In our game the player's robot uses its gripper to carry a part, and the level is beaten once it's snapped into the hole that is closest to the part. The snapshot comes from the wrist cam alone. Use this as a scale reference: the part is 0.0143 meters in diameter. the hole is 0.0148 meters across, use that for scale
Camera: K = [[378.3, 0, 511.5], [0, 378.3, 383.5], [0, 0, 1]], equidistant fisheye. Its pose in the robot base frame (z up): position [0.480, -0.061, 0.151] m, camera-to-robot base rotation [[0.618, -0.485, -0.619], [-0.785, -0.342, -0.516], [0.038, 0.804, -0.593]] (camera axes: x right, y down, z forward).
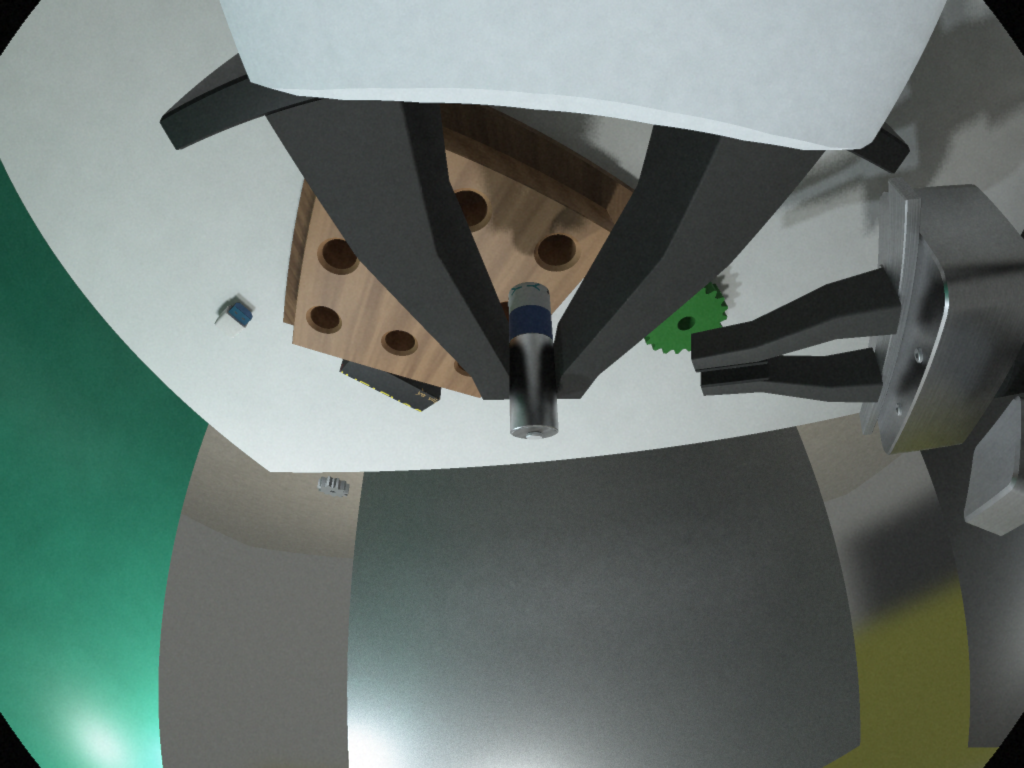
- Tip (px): (529, 293)
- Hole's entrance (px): (557, 252)
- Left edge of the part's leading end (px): (509, 295)
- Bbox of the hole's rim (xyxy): [538, 236, 576, 268]
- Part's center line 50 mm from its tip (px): (534, 433)
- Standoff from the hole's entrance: 18 mm
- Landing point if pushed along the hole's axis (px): (525, 263)
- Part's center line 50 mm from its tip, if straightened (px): (541, 416)

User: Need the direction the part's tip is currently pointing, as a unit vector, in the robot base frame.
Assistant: [0.20, 0.12, -0.97]

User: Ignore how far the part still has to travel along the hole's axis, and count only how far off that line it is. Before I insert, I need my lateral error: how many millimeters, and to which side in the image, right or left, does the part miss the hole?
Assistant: 13 mm, left

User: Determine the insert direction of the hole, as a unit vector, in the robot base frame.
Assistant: [0.00, 0.00, -1.00]

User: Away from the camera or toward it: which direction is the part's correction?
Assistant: Toward the camera.

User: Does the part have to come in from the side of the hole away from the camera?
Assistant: Yes

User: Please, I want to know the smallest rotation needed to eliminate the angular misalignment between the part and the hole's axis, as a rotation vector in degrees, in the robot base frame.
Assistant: [-7, 11, 0]

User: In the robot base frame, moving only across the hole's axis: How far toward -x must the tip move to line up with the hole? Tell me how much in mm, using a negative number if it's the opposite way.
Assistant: -11

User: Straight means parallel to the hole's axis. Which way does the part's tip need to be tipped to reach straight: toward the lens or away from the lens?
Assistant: Away from the lens, by 12.7°.

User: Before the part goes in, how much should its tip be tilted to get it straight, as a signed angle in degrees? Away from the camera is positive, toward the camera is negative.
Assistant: +12.7°

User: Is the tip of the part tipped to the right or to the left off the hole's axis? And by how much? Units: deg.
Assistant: Right, 3.9 degrees
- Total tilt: 13.3 degrees
